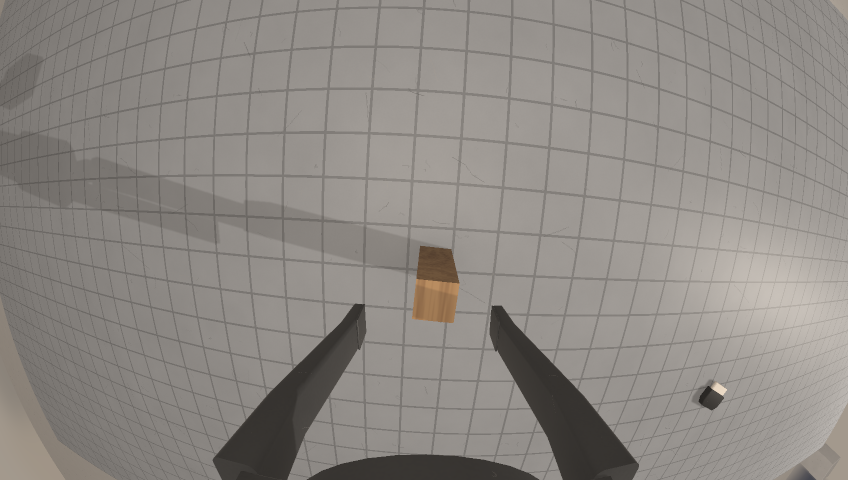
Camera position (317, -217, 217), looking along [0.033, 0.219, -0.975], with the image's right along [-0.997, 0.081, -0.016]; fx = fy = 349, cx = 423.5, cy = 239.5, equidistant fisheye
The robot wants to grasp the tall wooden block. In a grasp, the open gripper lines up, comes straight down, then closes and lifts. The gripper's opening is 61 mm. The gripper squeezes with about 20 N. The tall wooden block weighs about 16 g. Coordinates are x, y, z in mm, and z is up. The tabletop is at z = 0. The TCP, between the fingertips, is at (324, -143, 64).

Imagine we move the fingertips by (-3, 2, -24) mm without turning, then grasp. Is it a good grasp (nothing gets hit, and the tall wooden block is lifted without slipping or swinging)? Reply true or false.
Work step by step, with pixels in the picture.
Open fingertips: (379, 302) and (489, 303)
Their height above the table: 39 mm
Way in: clear.
The fingers overlap it by 25 mm from their tips.
Width at the pads: 20 mm
Once gripped, the pads press on it head-on.
Weight: about 16 g
Center of mass: (434, 279), 9 mm horizontally from the middle of where it's gripped
The pads can hold that.
Answer: true
